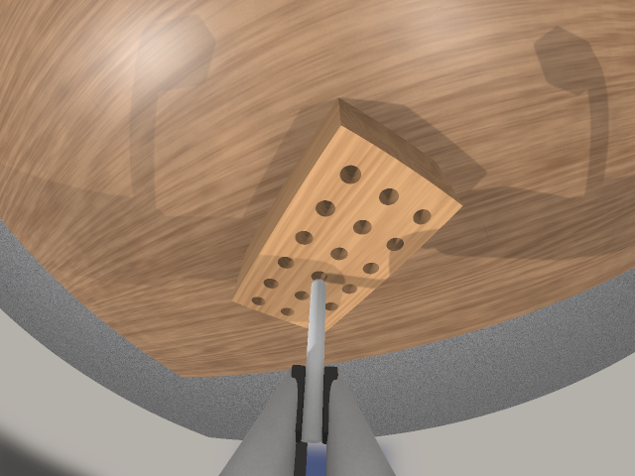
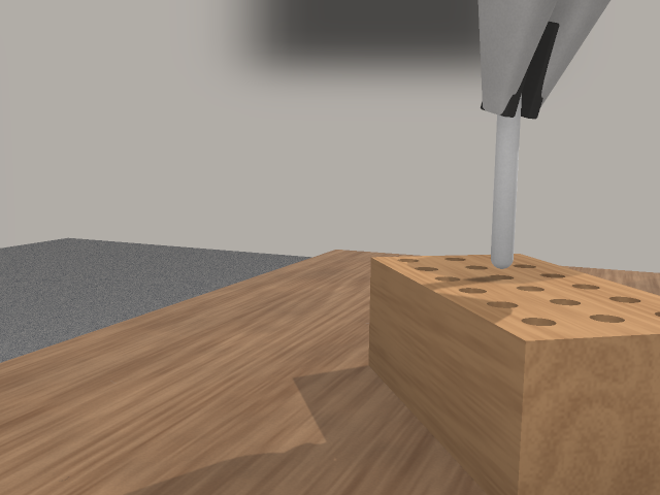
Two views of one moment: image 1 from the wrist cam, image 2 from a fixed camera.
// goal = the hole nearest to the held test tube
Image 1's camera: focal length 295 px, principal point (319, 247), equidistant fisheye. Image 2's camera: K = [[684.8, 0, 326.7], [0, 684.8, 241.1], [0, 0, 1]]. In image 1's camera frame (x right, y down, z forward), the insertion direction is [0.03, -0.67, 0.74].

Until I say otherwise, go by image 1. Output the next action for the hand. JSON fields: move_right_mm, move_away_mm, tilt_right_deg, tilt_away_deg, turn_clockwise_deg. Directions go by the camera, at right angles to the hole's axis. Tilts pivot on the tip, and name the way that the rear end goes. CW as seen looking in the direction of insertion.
{"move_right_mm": 0.0, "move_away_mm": 0.0, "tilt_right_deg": 0, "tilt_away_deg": 0, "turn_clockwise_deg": 0}

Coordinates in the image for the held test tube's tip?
(318, 280)

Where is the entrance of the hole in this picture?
(319, 276)

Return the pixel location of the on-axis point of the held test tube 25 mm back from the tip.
(317, 316)

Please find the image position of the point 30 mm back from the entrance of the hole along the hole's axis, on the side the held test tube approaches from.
(317, 318)

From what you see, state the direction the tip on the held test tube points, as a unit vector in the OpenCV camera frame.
[0.03, -0.67, 0.74]

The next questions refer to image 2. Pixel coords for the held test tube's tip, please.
(501, 268)

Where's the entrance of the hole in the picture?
(501, 277)

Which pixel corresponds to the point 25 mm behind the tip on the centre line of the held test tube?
(504, 203)

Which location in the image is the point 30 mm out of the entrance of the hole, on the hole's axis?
(504, 198)

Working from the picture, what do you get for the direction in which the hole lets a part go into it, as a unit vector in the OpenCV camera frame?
[-0.01, 0.99, 0.13]

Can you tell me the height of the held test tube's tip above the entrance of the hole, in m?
0.0033

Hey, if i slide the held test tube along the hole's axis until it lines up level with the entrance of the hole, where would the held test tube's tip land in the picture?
(501, 277)

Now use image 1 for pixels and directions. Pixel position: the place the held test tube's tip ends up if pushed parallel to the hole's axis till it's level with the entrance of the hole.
(319, 276)

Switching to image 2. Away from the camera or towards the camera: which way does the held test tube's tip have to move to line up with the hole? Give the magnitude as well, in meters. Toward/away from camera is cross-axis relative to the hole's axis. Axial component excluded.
0.0000 m
